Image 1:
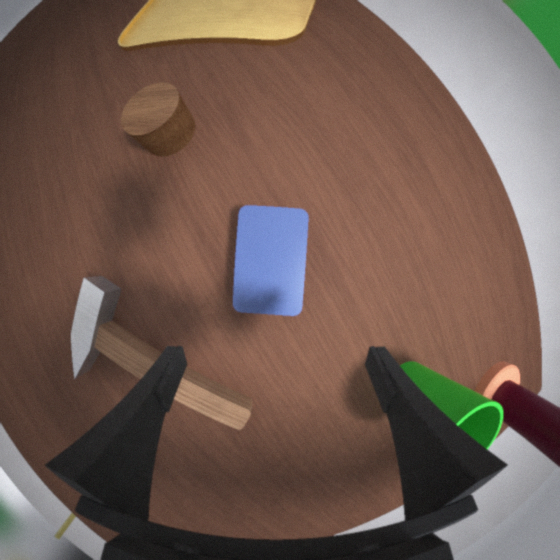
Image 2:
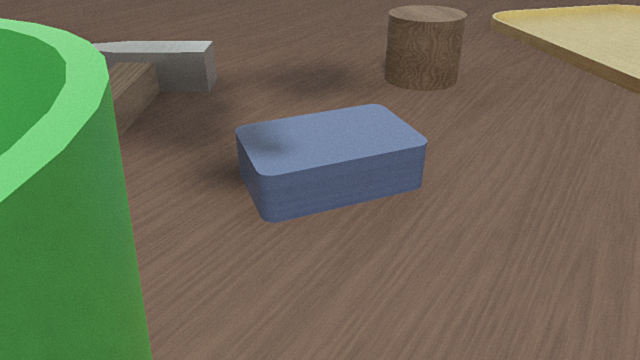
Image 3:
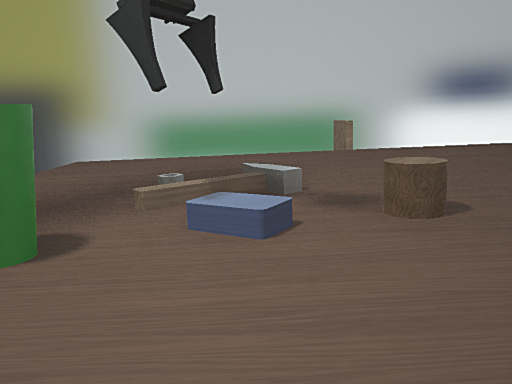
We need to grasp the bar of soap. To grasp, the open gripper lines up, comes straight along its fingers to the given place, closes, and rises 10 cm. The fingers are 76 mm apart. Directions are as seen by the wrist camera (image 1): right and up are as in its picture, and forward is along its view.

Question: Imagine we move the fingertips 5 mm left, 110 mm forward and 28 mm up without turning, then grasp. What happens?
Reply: It's held firmly, and lifts cleanly.

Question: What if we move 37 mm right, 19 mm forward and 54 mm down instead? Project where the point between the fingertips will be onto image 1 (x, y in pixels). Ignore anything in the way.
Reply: (344, 435)

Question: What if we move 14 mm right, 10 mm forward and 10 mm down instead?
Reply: (307, 372)

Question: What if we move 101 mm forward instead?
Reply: (278, 319)

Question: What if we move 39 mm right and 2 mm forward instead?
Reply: (368, 353)
